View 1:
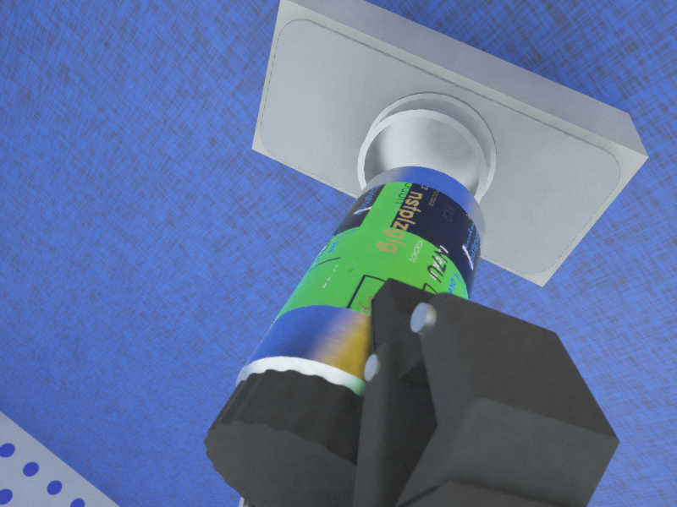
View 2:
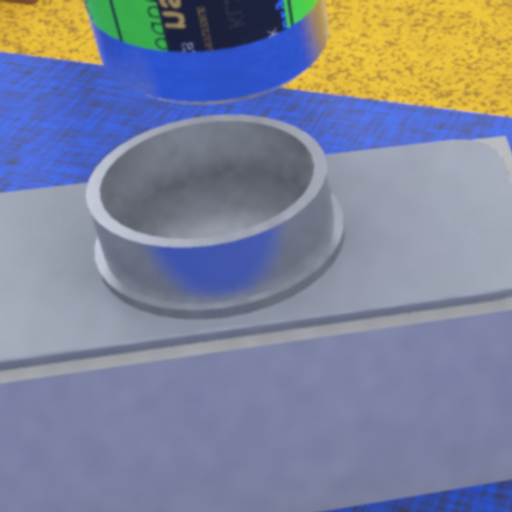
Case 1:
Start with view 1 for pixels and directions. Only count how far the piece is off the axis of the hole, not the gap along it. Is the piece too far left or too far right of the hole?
right
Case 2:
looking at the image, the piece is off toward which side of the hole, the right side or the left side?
the right side
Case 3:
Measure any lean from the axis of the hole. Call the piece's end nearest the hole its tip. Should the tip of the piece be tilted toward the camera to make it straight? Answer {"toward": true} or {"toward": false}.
{"toward": false}
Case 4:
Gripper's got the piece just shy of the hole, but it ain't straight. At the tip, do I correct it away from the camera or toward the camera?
Away
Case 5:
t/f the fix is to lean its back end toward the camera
true
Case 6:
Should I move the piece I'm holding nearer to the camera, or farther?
I should move it nearer.
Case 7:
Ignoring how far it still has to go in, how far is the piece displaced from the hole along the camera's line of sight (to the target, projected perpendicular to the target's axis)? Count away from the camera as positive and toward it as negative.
+1 mm
